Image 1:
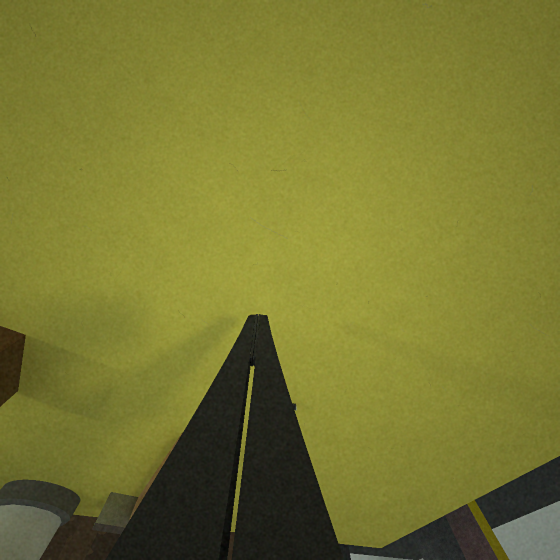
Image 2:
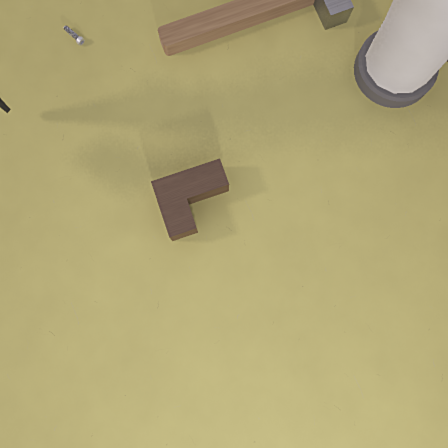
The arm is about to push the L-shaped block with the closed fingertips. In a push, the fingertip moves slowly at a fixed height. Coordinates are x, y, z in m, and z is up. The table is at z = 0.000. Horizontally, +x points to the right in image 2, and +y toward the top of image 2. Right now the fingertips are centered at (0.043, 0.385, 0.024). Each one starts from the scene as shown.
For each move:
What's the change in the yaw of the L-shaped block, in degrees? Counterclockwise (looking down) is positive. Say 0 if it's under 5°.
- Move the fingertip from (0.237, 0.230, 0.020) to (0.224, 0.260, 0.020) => -12
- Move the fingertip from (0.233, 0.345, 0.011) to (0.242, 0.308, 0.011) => -14
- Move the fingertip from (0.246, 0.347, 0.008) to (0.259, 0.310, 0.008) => -23
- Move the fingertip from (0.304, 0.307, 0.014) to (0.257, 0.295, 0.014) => 0
